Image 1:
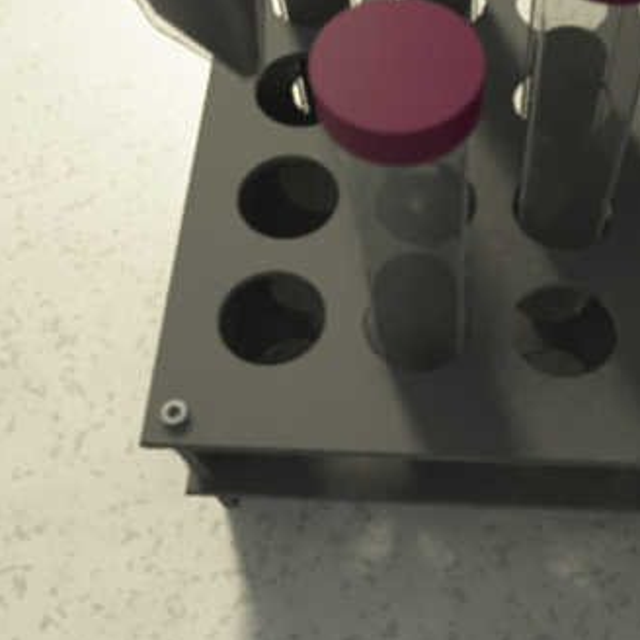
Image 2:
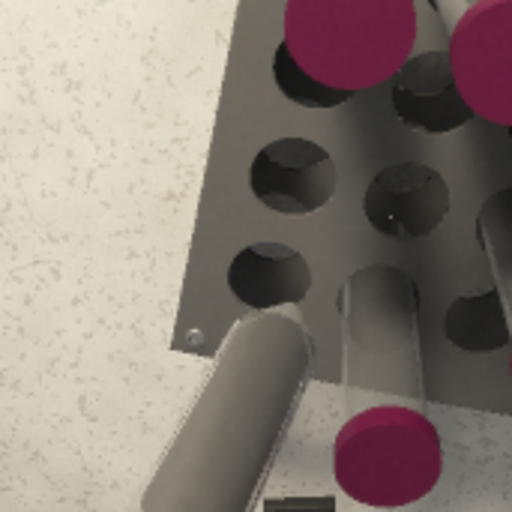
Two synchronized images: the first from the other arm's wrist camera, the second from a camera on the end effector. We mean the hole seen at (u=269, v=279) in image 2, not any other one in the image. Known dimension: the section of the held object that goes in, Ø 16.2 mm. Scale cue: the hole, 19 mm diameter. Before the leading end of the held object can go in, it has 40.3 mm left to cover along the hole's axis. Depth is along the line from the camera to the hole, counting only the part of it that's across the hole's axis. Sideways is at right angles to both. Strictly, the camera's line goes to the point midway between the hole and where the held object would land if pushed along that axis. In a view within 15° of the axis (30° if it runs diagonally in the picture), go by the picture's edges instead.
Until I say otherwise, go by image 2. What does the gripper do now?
Swing the held object's back end 11.1 deg to the right, pivoting on its tip. Shift the held object 4.9 mm to the left and 15.9 mm away from the viewer. Then push it straight in.
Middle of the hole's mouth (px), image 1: [271, 317]
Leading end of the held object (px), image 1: [251, 72]
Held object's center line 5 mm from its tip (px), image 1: [236, 44]
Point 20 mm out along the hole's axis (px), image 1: [246, 253]
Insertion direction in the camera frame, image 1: [-0.01, 0.37, 0.93]
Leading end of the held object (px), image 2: [290, 311]
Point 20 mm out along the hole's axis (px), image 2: [263, 325]
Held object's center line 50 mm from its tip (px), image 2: [208, 475]
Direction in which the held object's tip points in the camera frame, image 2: [0.29, -0.33, 0.90]
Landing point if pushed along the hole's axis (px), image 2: [298, 218]
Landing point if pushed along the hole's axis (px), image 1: [299, 238]

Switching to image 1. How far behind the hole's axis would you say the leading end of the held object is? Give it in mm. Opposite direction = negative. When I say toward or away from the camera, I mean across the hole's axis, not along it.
14.0

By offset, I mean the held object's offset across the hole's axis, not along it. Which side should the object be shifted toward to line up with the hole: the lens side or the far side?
the lens side
